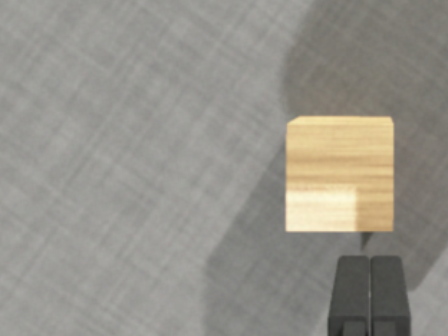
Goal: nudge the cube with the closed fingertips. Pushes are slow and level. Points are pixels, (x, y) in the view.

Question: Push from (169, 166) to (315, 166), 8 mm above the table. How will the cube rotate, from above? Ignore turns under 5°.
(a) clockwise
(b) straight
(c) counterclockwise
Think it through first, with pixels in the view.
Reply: In the view, it goes mostly right.
The center of mass is at (342, 168).
The push's line passes through the center of mass.
Pushing right, through the center of mass, slides it with almost no turn.
Answer: b
